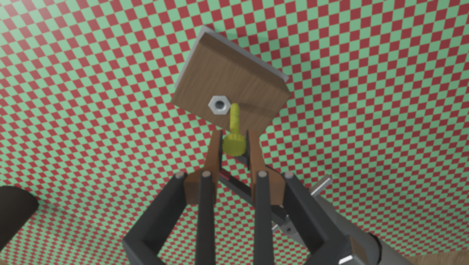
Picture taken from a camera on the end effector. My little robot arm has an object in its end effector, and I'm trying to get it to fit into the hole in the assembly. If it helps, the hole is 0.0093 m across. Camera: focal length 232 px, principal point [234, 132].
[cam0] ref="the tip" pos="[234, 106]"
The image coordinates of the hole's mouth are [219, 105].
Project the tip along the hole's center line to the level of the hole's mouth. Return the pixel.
[234, 105]
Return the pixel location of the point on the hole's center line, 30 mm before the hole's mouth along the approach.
[217, 121]
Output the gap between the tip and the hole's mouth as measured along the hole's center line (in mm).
2.2
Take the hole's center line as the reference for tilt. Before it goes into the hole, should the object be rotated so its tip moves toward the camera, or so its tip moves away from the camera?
It should be rotated so its tip moves away from the camera.
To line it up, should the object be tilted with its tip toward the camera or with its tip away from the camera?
Tilt it 8.6° with its tip away from the camera.
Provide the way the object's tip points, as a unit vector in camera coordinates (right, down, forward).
[0.01, -0.65, 0.76]
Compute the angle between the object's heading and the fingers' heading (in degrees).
10.6
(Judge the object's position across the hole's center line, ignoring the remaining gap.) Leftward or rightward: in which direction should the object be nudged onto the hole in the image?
Leftward
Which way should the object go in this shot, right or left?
It should go left.
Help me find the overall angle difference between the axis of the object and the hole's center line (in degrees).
8.6
